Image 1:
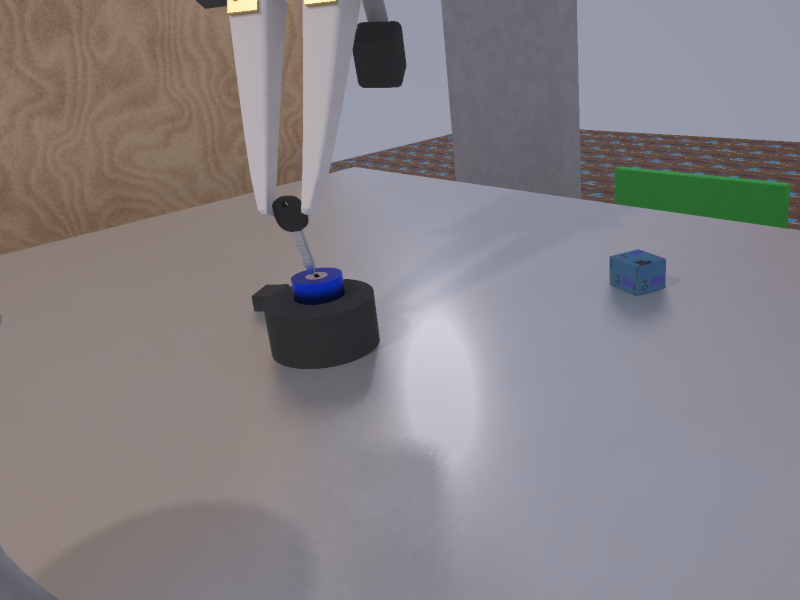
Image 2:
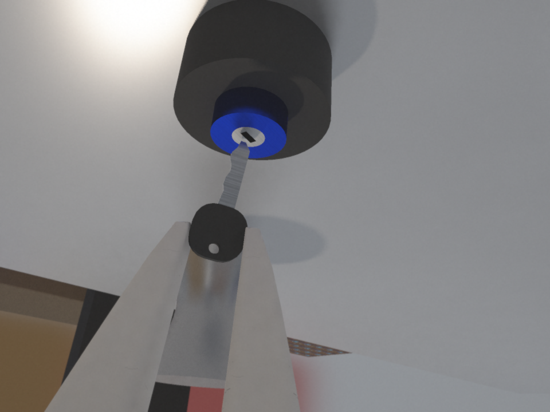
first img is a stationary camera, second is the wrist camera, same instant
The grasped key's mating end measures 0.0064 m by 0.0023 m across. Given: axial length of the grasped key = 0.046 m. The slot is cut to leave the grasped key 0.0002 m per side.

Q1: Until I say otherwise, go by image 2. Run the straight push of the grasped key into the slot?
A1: No. Tilt the grasped key's tail end 7 degrees to the right and 8 degrees toward the viewer, pivoting on its tip. Roll it 41 degrees clockwise, as seen from its tail end. Move the grasped key 1.8 mm to the right and 1.5 mm toward the viewer. Then guide it straight in.

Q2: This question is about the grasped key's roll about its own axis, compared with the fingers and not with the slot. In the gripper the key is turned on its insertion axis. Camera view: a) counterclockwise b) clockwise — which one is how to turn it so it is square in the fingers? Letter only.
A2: a
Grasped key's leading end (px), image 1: [312, 273]
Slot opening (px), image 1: [316, 275]
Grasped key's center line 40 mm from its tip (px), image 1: [287, 206]
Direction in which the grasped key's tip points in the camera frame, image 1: [0.27, 0.86, 0.44]
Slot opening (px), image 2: [248, 137]
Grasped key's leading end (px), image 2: [242, 142]
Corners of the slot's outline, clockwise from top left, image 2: [240, 133], [246, 131], [256, 141], [250, 142]
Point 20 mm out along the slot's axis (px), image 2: [242, 183]
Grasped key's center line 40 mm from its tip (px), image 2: [215, 243]
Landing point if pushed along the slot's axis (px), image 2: [243, 138]
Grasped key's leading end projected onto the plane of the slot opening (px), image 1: [312, 276]

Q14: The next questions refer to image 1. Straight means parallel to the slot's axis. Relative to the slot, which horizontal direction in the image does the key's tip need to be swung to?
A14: Left

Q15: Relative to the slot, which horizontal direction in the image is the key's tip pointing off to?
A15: Right
